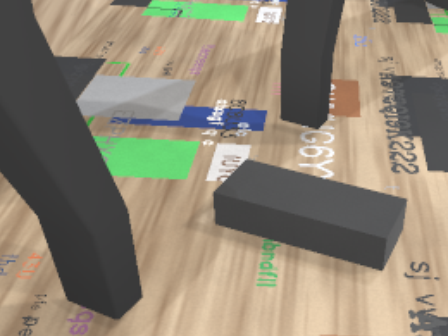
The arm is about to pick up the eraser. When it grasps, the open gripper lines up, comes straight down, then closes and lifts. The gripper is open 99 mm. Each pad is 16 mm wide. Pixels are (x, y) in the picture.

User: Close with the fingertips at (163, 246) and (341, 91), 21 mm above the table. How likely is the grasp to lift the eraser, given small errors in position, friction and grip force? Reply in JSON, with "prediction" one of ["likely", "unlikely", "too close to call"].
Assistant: {"prediction": "unlikely"}
